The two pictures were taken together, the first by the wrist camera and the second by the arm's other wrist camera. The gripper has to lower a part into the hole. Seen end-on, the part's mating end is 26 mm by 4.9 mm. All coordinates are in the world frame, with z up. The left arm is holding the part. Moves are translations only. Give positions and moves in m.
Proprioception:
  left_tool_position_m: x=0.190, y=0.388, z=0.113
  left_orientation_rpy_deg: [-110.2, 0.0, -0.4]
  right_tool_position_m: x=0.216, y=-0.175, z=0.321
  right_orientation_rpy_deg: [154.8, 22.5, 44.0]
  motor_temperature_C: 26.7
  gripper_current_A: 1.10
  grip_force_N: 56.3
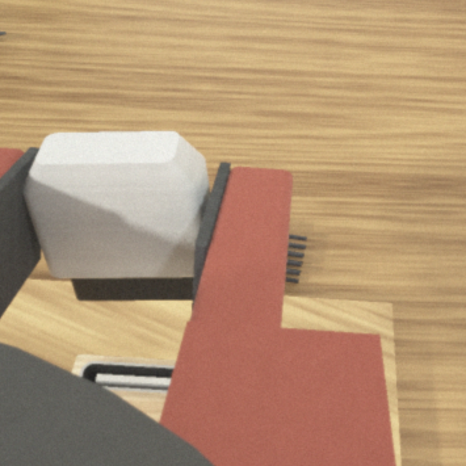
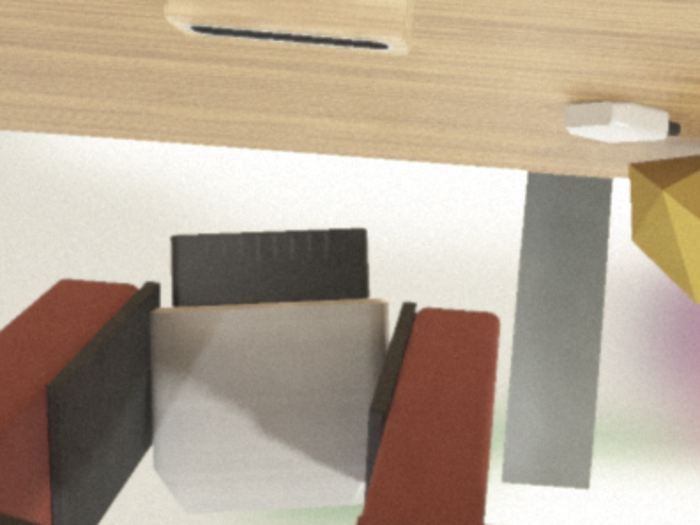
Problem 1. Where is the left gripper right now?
x=0.190, y=0.388, z=0.113
